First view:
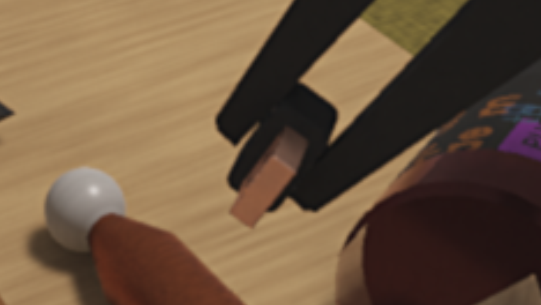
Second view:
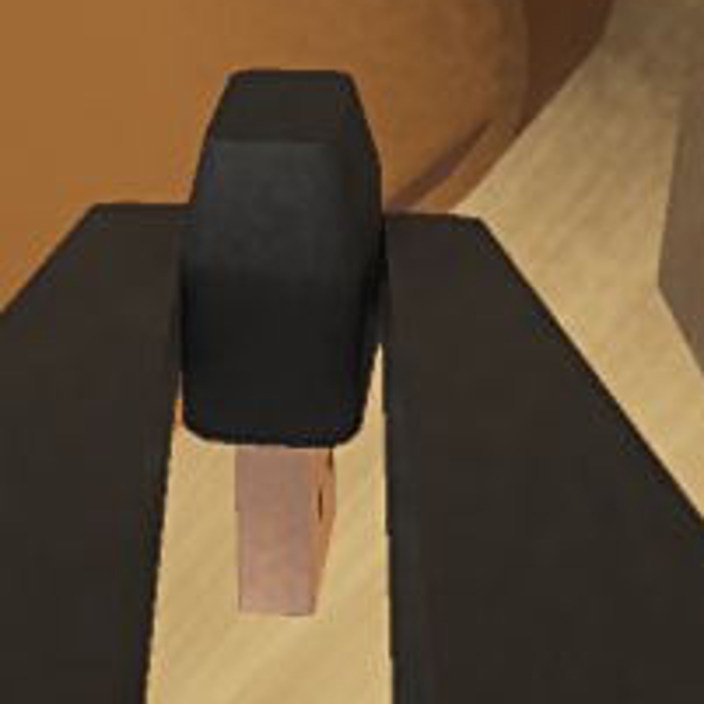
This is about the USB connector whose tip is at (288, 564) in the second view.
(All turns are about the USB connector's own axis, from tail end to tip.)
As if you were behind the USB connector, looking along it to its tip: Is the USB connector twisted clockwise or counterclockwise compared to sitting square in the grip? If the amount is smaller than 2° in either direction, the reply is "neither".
Clockwise
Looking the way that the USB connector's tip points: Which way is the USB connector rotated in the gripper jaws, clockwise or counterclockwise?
Clockwise
